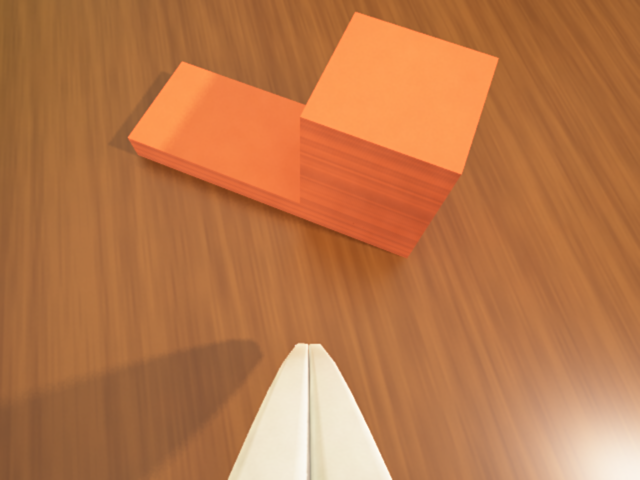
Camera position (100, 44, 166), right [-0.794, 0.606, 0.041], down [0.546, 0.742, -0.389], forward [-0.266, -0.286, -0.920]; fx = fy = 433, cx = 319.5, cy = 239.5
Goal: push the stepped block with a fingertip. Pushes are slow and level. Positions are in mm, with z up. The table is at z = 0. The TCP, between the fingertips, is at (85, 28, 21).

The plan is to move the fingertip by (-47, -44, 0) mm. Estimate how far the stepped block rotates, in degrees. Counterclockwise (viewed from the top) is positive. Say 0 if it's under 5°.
0

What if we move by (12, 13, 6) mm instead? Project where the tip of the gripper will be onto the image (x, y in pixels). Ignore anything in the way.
(302, 407)
